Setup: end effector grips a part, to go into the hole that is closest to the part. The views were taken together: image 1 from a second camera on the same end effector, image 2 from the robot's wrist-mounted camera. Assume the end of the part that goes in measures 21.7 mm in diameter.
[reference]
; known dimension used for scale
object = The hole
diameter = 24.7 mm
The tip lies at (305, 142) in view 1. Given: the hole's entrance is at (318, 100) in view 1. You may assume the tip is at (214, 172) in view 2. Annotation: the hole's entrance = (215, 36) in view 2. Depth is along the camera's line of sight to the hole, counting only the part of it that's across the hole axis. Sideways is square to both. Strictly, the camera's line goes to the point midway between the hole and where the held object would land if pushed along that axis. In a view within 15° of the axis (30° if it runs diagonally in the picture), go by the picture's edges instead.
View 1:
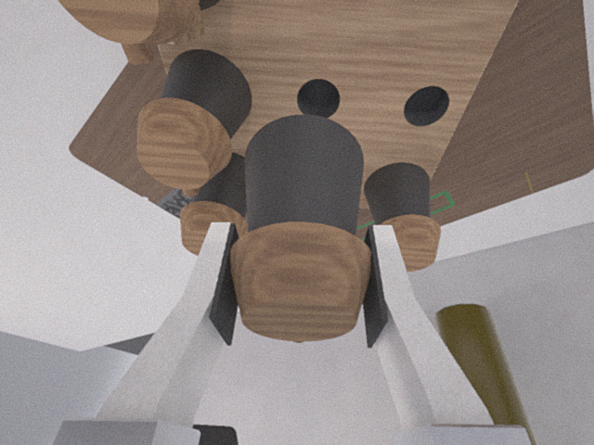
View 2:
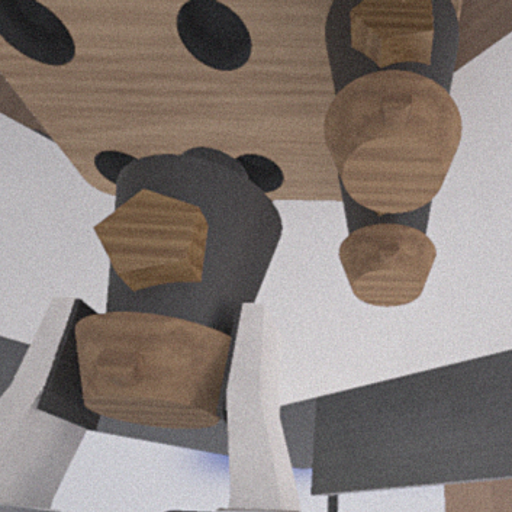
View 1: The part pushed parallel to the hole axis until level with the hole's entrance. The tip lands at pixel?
(310, 84)

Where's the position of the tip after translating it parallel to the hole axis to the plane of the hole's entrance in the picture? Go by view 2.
(236, 62)

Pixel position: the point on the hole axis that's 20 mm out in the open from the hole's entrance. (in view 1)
(317, 120)

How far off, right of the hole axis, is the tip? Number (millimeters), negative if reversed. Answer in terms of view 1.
-5

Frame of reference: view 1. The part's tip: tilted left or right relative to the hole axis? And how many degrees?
Left, 2 degrees

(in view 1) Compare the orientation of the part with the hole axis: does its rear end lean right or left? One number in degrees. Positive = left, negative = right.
-2

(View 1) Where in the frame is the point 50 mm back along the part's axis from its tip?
(302, 235)

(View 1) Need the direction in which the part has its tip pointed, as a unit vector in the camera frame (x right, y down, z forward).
[0.01, -0.78, 0.63]

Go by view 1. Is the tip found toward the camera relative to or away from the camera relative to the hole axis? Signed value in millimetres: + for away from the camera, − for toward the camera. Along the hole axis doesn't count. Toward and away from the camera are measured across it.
-9

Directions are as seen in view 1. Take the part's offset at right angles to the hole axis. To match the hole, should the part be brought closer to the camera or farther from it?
Farther

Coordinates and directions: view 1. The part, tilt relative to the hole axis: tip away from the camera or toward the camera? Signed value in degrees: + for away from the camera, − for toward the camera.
0

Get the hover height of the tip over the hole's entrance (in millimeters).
53 mm

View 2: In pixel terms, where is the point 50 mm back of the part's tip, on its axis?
(180, 311)

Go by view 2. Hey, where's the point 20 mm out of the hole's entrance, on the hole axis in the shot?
(205, 75)
